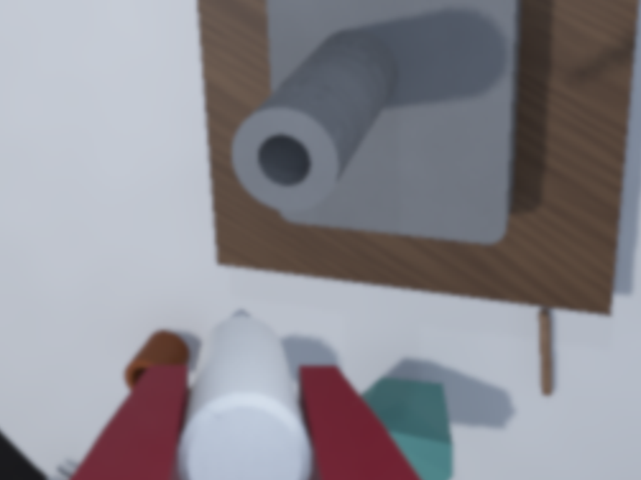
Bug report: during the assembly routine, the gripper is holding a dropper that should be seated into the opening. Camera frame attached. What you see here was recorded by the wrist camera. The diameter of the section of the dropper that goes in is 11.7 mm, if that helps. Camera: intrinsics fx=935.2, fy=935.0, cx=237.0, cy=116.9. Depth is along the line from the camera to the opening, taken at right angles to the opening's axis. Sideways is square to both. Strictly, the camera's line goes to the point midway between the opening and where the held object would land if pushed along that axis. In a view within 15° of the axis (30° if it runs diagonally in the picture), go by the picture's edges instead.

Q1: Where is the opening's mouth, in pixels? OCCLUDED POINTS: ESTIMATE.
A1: (284, 160)

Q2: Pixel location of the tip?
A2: (240, 314)

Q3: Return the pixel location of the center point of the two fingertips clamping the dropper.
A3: (243, 410)

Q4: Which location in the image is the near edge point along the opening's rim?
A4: (298, 140)

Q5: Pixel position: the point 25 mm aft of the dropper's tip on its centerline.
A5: (241, 335)

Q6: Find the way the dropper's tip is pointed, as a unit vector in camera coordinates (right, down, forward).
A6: [0.00, 0.07, 1.00]

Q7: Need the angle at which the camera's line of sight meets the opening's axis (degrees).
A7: 29

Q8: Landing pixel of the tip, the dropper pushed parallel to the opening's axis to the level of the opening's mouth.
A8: (297, 228)

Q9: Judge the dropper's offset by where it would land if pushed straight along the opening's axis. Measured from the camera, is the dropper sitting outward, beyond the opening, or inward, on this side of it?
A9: Outward

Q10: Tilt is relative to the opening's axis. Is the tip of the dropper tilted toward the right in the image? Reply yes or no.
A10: no

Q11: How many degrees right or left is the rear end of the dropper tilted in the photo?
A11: 3° right.

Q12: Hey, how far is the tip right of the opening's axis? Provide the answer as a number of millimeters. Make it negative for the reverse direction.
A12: 12

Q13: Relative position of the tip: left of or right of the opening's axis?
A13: right

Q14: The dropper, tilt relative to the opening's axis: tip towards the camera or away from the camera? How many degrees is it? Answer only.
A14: 32 degrees away

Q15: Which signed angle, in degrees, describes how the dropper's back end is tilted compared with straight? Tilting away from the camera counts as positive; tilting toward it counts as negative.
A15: -32°
